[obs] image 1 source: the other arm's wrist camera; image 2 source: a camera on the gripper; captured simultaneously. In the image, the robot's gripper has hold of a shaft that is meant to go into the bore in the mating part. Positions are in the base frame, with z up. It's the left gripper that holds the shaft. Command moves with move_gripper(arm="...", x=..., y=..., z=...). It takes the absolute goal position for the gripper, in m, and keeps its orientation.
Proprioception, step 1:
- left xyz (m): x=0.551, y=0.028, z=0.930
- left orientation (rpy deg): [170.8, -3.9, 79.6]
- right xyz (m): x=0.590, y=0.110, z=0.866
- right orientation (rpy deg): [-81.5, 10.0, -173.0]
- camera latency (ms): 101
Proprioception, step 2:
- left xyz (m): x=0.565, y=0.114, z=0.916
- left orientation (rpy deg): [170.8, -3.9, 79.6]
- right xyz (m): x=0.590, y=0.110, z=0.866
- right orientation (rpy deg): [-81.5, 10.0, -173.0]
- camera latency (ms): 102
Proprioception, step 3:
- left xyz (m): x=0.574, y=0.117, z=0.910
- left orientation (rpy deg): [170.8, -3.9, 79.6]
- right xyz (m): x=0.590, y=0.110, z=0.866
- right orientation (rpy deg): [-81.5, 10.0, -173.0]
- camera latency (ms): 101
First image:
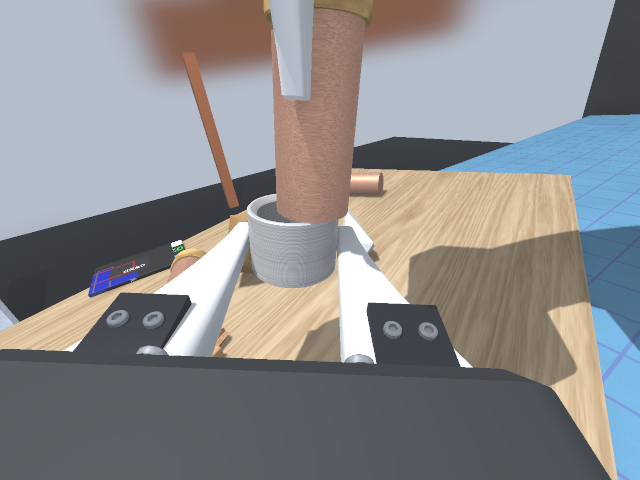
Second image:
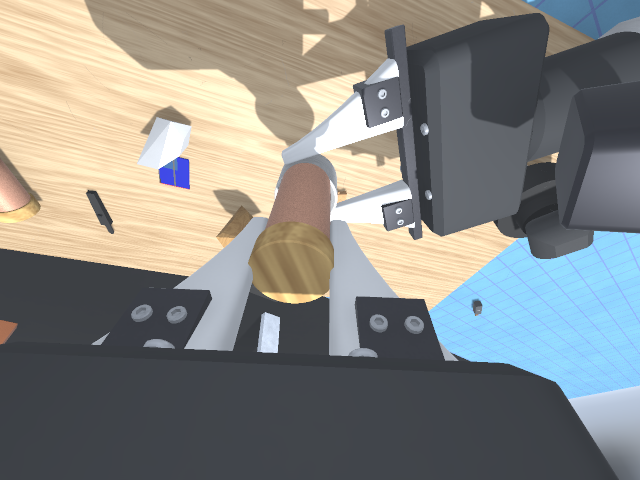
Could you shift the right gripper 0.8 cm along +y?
move_gripper(arm="right", x=0.590, y=0.118, z=0.866)

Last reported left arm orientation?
[170.8, -3.9, 79.6]

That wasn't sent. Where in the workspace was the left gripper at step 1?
x=0.551, y=0.028, z=0.930

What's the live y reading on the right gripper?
0.110
